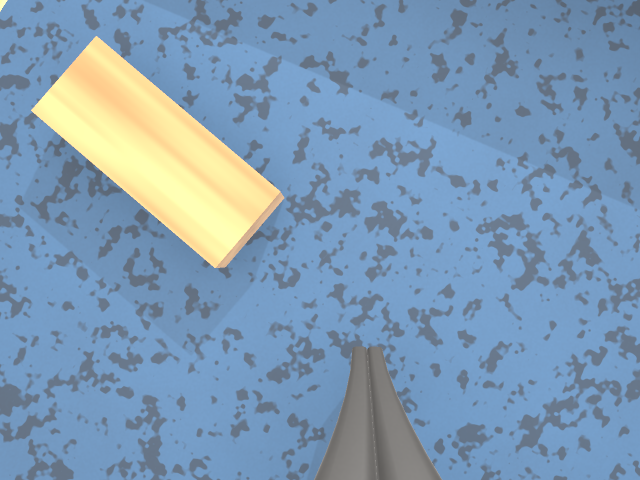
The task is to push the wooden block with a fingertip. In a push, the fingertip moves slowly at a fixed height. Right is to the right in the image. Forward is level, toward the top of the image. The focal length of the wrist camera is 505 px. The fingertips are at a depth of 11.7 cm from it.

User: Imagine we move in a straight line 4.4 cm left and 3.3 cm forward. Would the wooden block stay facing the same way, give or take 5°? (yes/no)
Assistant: no
